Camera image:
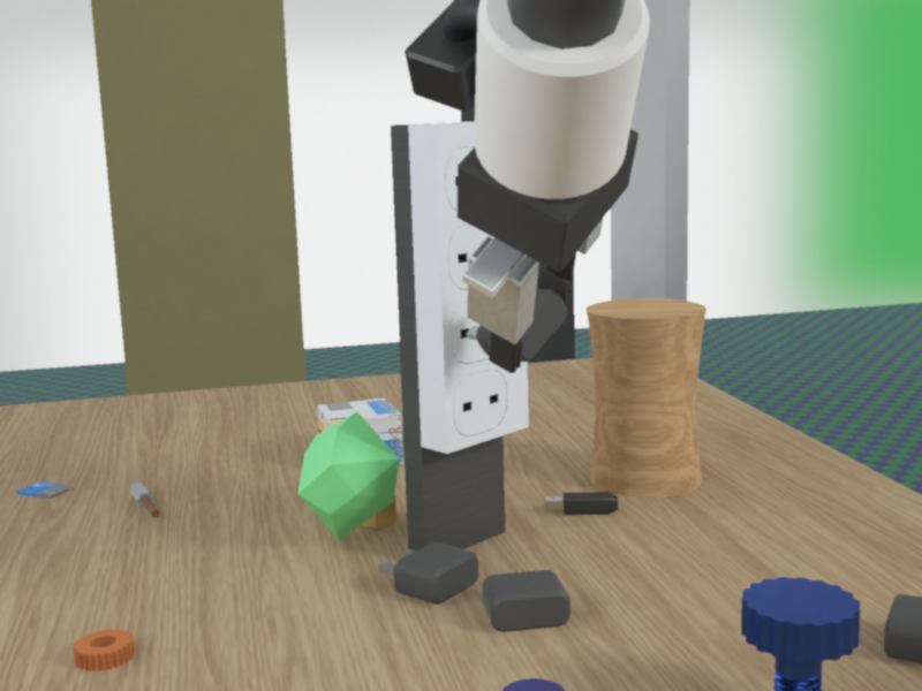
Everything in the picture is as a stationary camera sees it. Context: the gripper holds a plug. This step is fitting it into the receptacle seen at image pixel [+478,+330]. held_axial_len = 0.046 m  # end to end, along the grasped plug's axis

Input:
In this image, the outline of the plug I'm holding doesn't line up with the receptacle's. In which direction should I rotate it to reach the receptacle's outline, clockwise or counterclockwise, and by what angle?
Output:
Clockwise, 34°.

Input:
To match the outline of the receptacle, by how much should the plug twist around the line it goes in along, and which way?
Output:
Clockwise, 34°.

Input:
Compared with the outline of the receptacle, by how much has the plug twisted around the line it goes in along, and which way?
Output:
Anticlockwise, 34°.

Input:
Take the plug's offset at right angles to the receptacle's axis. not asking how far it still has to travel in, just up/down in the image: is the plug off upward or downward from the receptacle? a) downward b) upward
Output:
b

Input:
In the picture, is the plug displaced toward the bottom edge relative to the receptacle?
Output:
No

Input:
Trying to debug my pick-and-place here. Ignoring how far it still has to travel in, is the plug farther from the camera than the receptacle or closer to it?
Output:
Closer

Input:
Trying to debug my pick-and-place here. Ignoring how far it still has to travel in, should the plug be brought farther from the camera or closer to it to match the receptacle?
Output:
Farther

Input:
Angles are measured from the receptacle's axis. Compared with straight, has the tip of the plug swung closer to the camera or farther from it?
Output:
farther
